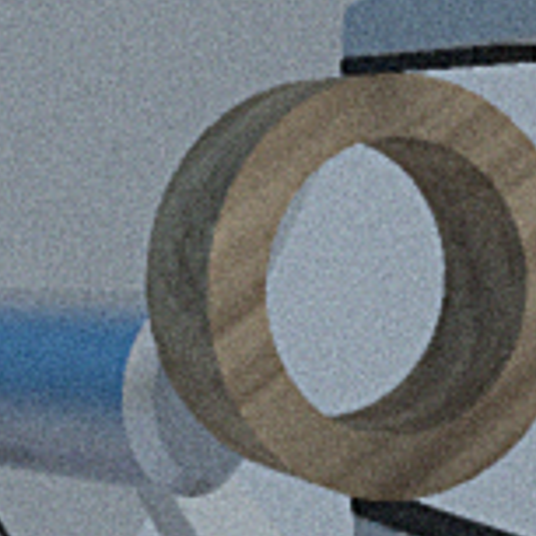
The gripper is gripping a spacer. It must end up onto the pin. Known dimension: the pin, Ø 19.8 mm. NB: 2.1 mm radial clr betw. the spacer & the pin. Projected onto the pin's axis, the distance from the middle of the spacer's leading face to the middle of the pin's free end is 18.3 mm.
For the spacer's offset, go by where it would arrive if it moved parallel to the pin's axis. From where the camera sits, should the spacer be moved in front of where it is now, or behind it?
behind

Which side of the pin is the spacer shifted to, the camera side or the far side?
The camera side, 7 mm.

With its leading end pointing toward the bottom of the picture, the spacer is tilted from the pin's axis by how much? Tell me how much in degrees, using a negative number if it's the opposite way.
-4.5

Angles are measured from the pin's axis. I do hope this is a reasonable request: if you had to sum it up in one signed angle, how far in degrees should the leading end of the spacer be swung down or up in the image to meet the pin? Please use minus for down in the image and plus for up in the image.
-4.5°

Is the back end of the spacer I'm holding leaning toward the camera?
Yes.

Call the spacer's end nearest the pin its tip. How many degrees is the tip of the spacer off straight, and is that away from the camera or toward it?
19.9°, away from the camera
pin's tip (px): [210, 396]
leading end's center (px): [324, 276]
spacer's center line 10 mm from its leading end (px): [392, 285]
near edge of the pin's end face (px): [153, 394]
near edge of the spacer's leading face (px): [145, 257]
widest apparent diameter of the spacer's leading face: 396 px
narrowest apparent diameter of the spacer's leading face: 346 px
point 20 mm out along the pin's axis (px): [384, 413]
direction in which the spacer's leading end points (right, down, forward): [-0.29, 0.00, 0.96]
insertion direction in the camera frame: [-0.60, 0.05, 0.80]
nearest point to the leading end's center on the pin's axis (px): [368, 411]
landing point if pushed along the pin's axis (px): [167, 273]
